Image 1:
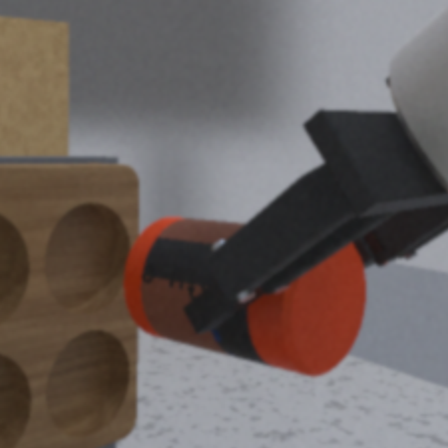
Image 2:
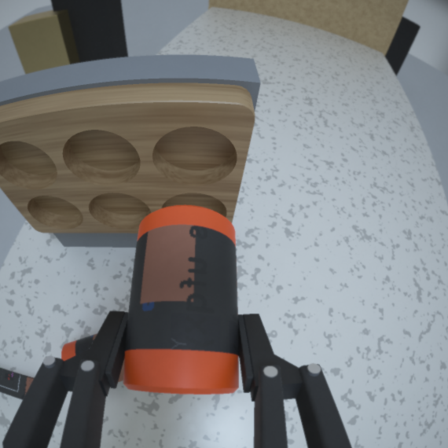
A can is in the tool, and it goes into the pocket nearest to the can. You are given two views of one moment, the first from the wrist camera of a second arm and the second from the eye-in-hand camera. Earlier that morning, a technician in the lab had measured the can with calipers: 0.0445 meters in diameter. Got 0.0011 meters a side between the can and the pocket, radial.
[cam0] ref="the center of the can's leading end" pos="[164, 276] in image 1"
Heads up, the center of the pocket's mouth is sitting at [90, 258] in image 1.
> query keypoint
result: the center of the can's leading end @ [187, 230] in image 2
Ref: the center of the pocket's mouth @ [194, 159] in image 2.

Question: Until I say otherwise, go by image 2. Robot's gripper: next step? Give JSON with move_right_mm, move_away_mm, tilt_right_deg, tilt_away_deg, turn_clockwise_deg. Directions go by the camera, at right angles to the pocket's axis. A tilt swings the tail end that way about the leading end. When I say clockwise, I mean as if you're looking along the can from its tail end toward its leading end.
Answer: {"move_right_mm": 2.1, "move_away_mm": -1.3, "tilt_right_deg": 0, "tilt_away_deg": 0, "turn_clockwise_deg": 0}
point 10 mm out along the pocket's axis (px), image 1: [105, 261]
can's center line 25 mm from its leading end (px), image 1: [215, 285]
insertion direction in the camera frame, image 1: [-0.69, -0.12, 0.71]
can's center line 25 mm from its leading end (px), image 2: [184, 281]
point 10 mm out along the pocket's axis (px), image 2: [194, 172]
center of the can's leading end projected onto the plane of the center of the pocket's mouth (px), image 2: [190, 160]
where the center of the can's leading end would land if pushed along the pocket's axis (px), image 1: [86, 262]
